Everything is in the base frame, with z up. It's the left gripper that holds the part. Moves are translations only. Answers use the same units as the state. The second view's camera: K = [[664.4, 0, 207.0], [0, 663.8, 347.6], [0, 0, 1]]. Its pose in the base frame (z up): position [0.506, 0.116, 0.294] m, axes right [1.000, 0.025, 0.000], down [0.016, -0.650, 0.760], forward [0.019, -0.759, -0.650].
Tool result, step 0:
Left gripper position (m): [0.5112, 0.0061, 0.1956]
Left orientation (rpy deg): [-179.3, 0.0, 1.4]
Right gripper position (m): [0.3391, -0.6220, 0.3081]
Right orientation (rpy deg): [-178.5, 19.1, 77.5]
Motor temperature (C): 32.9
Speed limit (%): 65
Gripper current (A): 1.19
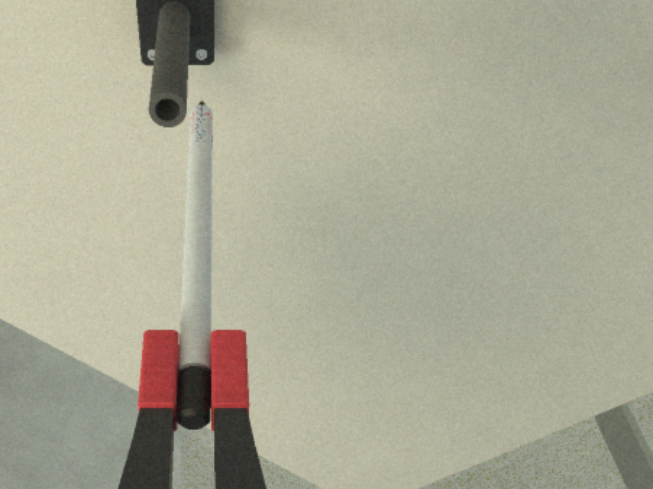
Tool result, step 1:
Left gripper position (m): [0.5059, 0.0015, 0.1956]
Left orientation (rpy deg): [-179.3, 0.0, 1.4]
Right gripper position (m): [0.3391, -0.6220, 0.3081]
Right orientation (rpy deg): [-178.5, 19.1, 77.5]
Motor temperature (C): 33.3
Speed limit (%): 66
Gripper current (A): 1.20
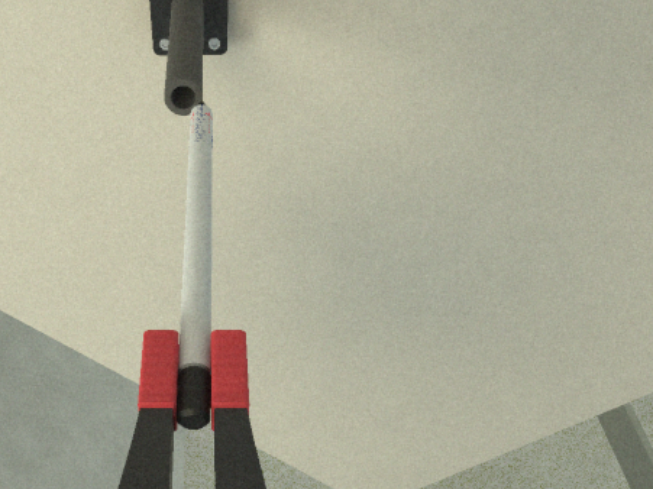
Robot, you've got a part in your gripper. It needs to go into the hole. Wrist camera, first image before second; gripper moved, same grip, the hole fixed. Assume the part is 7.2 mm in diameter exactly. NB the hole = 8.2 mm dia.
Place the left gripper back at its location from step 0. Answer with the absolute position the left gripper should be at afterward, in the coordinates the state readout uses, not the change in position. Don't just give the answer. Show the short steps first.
Now at [0.5059, 0.0015, 0.1956]
Move by [0.0053, 0.0046, 0.0000]
x: 0.5059 + 0.0053 = 0.5112
y: 0.0015 + 0.0046 = 0.0061
z: 0.1956 + 0.0000 = 0.1956
Final answer: [0.5112, 0.0061, 0.1956]
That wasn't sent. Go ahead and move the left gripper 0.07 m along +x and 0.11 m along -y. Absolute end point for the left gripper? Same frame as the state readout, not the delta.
[0.5759, -0.1085, 0.1956]
